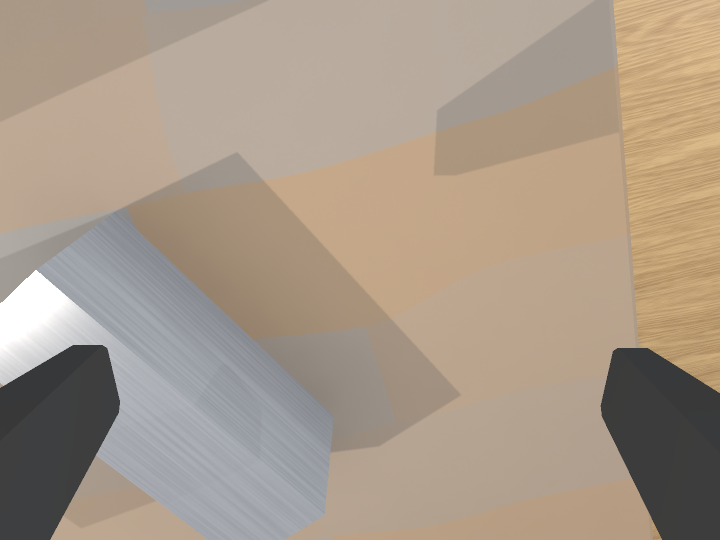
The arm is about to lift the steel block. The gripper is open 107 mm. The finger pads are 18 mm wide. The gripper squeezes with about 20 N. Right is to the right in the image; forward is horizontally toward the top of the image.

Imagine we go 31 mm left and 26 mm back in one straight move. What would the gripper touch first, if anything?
Nothing
